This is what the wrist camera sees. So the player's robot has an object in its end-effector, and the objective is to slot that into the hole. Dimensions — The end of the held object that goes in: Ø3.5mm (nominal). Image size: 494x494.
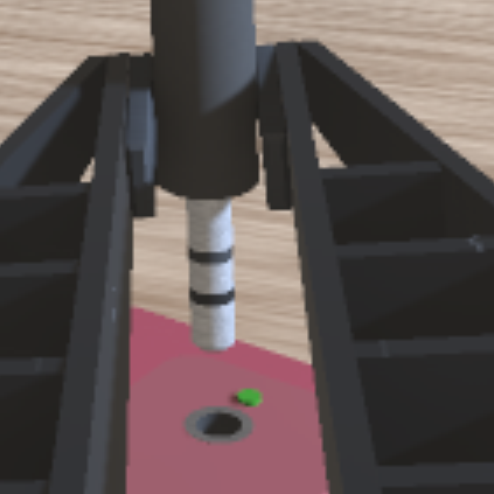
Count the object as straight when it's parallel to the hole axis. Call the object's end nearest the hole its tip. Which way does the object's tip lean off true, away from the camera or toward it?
Toward
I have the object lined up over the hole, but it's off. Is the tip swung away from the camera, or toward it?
Toward the camera.
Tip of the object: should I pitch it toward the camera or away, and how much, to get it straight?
Away, 2°
